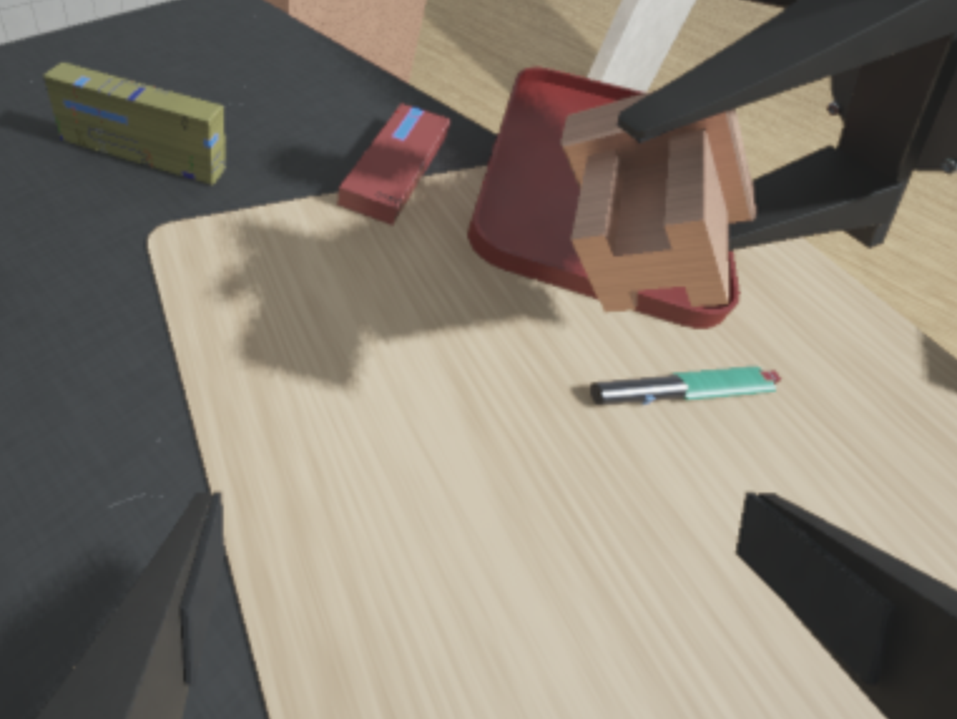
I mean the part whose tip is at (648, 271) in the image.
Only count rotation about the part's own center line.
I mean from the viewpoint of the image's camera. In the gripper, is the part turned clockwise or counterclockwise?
Counterclockwise

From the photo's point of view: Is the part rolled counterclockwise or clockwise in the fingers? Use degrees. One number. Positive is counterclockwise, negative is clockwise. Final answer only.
15
